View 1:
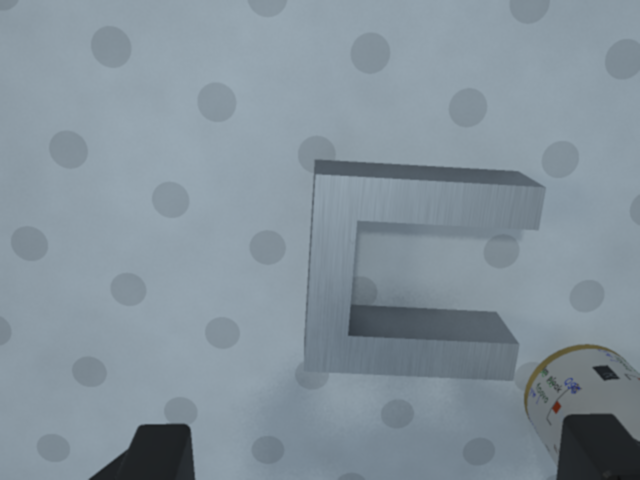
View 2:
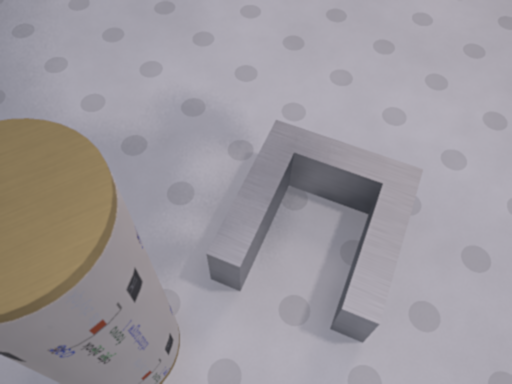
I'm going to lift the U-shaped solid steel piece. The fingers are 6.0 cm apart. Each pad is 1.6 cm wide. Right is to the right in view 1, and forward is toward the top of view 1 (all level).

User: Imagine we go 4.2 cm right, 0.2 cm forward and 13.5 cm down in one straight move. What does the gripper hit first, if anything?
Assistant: Nothing
